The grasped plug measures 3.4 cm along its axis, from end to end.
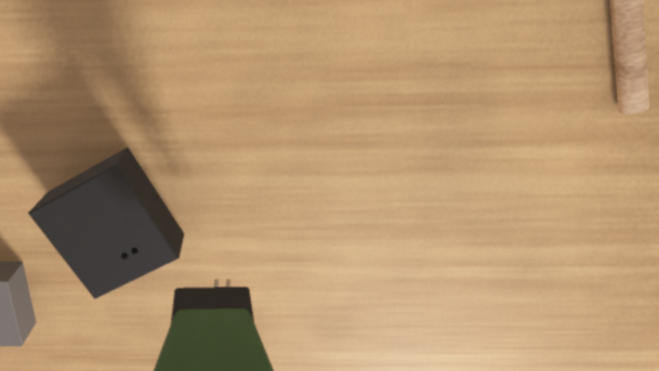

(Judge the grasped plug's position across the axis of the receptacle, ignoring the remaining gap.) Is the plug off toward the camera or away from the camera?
away from the camera

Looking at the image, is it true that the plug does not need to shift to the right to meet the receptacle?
Yes

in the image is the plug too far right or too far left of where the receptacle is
too far right

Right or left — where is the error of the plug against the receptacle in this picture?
Right

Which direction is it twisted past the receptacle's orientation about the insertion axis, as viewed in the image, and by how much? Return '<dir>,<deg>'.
clockwise,29

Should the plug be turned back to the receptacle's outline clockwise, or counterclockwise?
counterclockwise
